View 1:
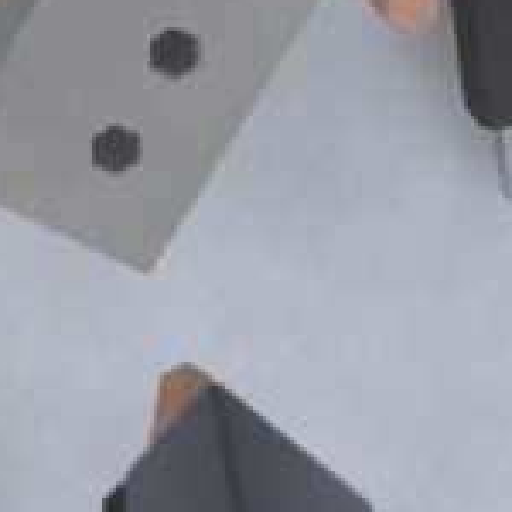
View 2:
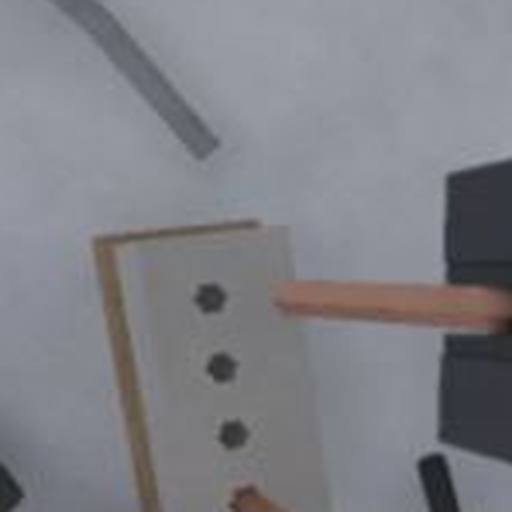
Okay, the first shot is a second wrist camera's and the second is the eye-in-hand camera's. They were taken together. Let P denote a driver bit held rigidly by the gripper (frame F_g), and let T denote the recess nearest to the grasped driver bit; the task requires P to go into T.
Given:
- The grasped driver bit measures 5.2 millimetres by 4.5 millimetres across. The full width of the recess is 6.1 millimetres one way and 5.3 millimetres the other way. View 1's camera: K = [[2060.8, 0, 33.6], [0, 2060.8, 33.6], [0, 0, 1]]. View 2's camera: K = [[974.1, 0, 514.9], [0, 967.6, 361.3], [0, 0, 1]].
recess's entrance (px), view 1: (115,150)
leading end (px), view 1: (187,388)
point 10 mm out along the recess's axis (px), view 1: (125,187)
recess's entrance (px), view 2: (211,298)
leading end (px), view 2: (287,297)
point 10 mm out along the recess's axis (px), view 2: (225,298)
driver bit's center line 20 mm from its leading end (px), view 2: (378,302)
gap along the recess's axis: 50.2 mm
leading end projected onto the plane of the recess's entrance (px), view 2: (202,295)
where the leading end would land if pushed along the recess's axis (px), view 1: (124,162)
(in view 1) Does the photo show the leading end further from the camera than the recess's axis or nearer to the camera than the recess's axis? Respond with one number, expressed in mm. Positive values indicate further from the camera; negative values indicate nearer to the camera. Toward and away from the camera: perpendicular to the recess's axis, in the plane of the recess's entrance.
1.7
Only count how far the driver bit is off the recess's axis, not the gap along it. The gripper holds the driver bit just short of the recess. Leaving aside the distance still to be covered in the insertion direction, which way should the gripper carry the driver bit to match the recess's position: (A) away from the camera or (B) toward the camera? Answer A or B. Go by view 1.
B
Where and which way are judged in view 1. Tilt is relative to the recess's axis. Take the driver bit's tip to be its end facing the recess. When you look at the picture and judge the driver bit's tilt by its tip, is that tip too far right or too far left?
The tip is too far right.
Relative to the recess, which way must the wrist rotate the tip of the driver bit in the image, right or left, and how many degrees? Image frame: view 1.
Left, 7.9 degrees
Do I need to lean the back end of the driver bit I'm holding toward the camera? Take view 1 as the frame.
No.
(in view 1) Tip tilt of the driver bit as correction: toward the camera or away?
As correction, the tip should be tilted 12.9° toward the camera.
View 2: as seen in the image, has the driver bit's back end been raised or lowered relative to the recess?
it's been lowered.
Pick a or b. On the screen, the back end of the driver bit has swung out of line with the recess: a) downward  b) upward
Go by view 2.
a
